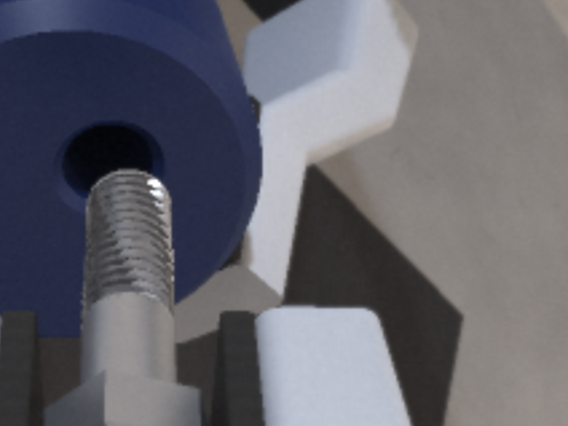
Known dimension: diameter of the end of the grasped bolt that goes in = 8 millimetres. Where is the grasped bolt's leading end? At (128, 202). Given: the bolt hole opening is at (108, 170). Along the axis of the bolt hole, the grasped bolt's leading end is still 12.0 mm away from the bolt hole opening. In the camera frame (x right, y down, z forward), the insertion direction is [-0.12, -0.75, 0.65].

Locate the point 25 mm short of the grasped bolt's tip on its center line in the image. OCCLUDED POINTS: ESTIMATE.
(128, 401)
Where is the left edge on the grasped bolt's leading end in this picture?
(88, 207)
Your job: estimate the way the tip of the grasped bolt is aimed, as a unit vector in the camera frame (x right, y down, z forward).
[-0.01, -0.78, 0.63]
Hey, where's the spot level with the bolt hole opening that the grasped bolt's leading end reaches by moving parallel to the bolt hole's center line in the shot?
(115, 131)
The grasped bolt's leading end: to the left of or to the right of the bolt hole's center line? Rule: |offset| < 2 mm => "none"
none
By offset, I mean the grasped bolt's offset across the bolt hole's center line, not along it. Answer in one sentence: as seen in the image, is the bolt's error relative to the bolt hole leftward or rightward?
Its error is rightward.
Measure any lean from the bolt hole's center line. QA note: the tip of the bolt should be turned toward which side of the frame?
Left
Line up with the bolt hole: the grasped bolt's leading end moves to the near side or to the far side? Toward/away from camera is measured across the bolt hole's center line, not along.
far side
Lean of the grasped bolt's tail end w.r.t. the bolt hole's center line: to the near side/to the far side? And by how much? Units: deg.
far side, 1 degree
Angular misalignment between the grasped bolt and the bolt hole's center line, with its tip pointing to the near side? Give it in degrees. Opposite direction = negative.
1
